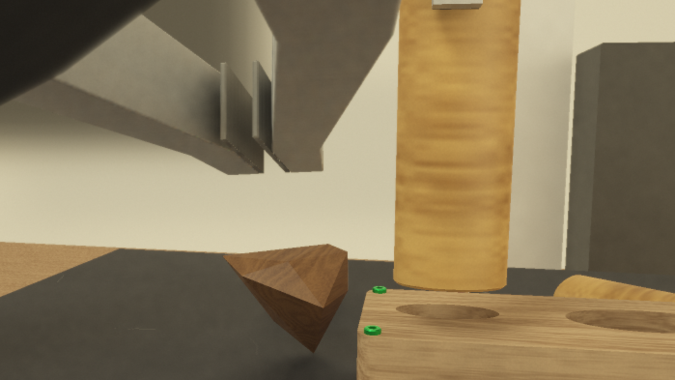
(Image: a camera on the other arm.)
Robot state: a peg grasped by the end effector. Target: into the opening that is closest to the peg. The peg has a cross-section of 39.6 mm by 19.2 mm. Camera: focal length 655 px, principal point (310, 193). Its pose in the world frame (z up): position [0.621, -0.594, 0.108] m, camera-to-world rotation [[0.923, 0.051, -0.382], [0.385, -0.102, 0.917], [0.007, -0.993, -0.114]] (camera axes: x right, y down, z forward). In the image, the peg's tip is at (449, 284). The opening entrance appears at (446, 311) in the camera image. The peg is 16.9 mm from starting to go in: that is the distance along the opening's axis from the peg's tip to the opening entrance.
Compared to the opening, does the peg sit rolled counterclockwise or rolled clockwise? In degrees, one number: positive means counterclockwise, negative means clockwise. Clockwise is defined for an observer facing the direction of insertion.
0
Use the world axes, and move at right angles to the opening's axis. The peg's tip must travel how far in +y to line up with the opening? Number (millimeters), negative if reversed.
23.7
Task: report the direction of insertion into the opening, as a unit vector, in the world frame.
[0.00, 0.00, -1.00]
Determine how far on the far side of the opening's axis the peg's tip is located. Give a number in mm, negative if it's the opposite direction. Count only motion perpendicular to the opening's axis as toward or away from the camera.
-24.2
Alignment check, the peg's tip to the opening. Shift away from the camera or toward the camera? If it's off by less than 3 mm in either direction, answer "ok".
away
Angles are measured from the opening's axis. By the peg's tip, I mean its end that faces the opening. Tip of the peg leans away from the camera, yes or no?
Yes
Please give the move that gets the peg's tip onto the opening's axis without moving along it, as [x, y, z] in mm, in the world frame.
[-4.9, 23.7, 0.0]
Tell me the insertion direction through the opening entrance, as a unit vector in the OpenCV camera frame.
[-0.01, 0.99, 0.11]
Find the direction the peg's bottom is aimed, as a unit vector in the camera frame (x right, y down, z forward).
[0.00, 0.99, 0.17]
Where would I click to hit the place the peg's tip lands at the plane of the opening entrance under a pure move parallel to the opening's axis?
(447, 330)
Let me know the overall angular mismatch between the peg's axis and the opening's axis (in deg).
3
